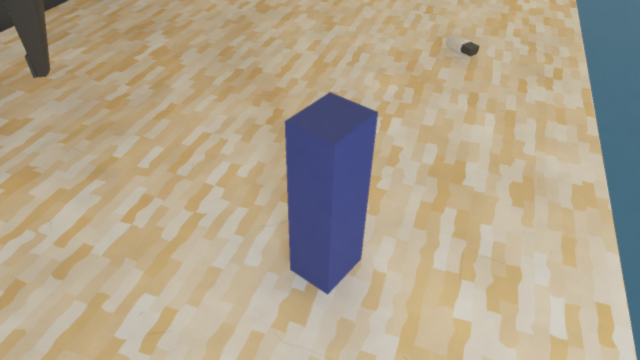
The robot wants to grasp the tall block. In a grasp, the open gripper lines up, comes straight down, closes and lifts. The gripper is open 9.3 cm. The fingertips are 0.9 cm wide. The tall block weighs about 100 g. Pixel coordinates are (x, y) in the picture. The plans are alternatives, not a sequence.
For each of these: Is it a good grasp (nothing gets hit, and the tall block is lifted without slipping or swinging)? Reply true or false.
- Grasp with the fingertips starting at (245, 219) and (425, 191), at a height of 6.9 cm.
false
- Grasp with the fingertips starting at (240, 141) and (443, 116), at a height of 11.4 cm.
false
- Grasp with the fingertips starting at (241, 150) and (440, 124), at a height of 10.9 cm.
false
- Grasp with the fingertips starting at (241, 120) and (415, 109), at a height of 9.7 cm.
false
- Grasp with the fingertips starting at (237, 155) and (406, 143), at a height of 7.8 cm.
false
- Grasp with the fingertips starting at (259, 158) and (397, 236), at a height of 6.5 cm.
true
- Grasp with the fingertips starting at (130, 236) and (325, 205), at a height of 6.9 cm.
false
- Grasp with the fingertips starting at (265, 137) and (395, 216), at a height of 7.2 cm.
true
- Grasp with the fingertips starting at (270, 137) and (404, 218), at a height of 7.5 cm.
true
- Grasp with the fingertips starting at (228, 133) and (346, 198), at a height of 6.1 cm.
false
